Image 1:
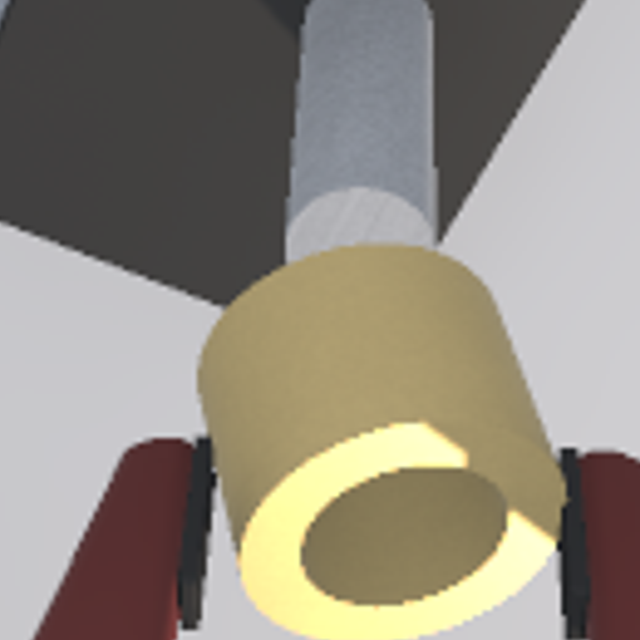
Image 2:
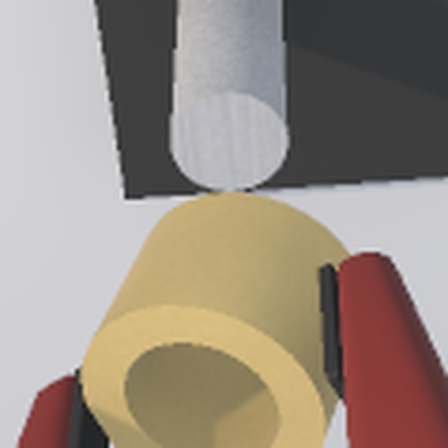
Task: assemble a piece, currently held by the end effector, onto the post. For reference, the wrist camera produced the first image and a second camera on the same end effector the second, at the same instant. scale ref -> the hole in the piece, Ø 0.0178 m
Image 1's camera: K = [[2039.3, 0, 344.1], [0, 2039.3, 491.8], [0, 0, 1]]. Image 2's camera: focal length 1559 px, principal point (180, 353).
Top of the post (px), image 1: (360, 251)
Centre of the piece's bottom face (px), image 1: (350, 359)
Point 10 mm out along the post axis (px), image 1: (357, 310)
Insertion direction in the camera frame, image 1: [0.03, -0.66, 0.75]
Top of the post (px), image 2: (229, 143)
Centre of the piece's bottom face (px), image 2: (252, 288)
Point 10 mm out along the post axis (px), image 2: (228, 188)
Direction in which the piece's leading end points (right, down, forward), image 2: [0.30, -0.63, 0.71]
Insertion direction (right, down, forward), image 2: [0.03, -0.66, 0.75]
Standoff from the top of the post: 24.5 mm
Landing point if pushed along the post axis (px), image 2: (251, 171)
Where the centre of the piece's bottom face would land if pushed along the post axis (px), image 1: (356, 207)
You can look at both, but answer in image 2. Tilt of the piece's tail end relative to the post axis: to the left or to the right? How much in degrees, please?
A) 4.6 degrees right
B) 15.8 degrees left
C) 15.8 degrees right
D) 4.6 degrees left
B
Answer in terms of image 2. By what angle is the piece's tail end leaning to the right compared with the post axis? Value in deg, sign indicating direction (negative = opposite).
-15.8
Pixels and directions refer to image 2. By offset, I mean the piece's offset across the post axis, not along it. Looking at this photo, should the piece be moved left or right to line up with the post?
It should be moved left.
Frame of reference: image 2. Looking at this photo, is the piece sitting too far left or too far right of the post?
It's sitting too far right.
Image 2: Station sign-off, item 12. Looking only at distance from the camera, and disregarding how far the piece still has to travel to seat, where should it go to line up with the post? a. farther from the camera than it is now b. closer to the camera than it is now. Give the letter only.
b
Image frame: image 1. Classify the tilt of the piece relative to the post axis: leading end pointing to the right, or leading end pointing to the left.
Left
